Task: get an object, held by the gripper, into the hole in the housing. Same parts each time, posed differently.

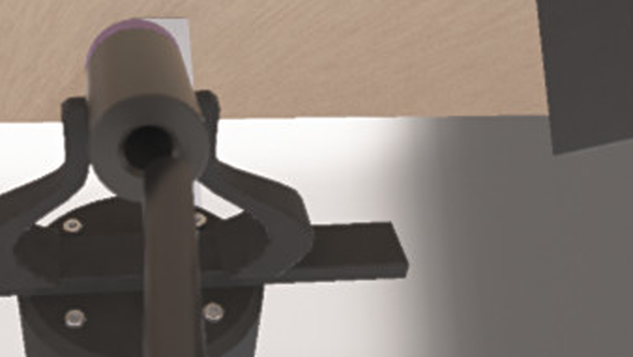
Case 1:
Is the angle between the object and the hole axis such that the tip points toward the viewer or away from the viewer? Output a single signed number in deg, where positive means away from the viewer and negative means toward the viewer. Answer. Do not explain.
-10
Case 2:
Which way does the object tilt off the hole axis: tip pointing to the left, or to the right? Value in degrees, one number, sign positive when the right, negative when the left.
6
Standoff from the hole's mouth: 2.6 mm

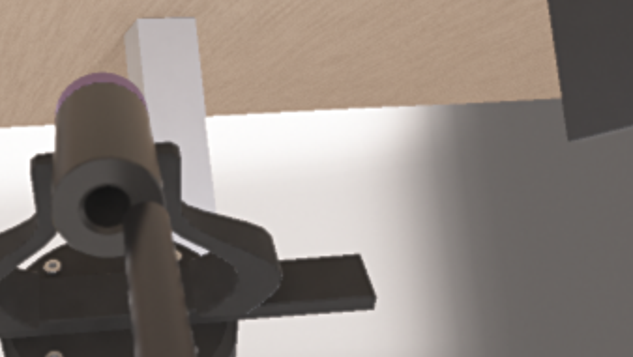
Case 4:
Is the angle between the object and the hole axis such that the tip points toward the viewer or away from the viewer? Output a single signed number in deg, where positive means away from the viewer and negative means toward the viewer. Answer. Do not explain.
0
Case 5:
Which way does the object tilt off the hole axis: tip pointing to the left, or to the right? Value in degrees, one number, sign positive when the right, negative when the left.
0
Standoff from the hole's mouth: 3.0 mm

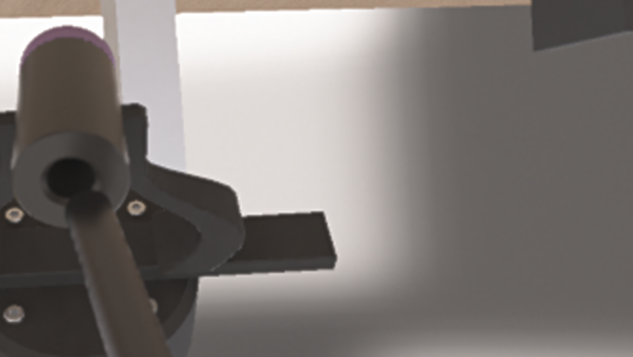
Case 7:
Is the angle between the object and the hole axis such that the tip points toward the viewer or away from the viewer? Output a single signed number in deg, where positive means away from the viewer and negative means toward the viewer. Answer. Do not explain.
3
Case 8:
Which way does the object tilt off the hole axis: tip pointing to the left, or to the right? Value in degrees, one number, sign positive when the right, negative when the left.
-9
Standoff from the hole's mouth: 3.0 mm

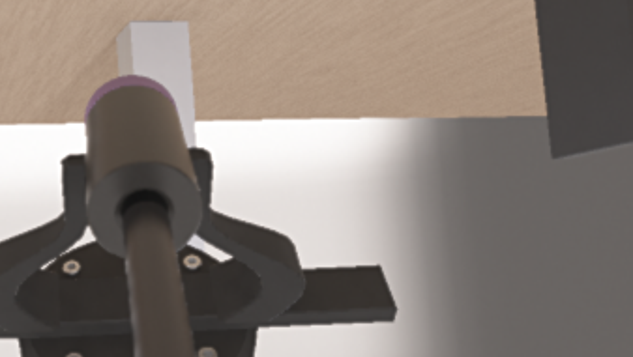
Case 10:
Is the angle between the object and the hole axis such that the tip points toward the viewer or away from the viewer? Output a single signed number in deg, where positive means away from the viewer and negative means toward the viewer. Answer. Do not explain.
0
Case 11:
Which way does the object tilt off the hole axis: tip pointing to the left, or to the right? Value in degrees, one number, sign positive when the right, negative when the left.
0
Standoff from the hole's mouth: 2.3 mm

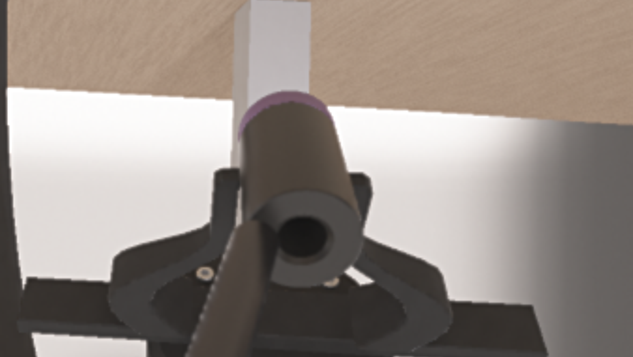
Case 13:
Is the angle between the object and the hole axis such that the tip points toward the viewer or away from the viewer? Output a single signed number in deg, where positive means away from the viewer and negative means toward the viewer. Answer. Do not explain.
7
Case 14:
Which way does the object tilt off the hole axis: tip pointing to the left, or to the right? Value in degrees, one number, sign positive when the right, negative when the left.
9
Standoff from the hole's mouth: 2.0 mm

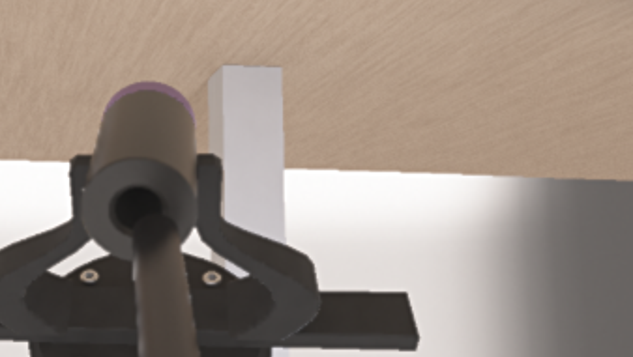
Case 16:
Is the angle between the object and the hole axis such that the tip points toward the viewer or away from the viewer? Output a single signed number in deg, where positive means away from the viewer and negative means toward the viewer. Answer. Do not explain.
0
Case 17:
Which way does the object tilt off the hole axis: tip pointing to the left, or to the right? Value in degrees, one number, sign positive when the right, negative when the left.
-5
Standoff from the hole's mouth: 0.4 mm

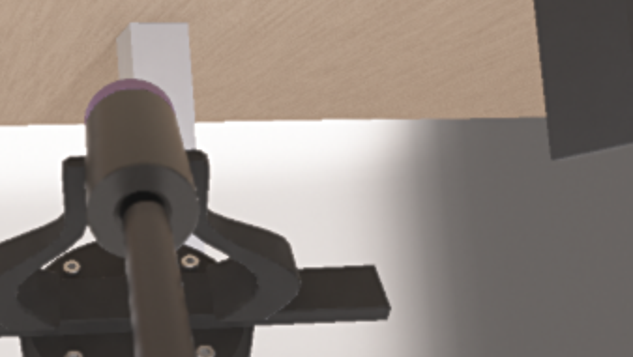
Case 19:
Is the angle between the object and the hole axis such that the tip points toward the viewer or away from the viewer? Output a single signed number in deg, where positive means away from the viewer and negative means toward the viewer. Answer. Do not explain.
0
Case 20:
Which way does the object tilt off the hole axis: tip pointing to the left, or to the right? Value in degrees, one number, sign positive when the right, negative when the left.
0
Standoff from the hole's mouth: 6.1 mm

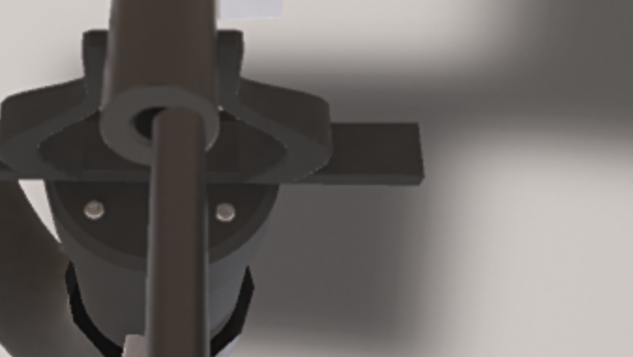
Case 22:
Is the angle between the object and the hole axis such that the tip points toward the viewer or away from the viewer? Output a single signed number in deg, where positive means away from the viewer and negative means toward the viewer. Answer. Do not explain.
-1
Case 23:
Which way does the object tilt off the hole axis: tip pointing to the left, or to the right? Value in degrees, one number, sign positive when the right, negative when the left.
0
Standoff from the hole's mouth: 7.3 mm
